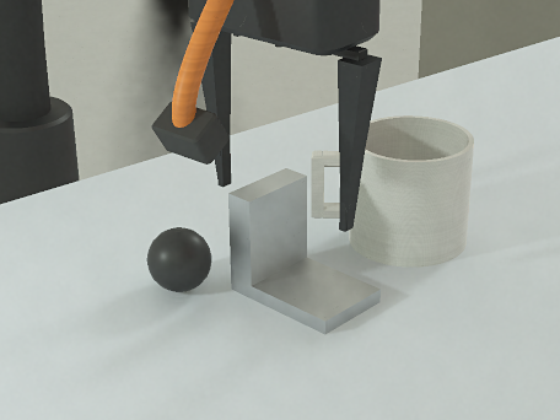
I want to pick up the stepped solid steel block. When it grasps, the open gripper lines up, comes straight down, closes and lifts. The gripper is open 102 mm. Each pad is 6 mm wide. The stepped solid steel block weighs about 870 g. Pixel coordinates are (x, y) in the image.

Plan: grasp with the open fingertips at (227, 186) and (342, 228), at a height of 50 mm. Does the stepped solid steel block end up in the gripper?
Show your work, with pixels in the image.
Way in: clear.
The fingers overlap it by 21 mm from their tips.
Width at the pads: 19 mm
Once gripped, the pads press on it head-on.
Weight: about 870 g
Center of mass: (283, 252), 19 mm horizontally from the middle of where it's gripped
The pads can hold that.
Answer: Yes.
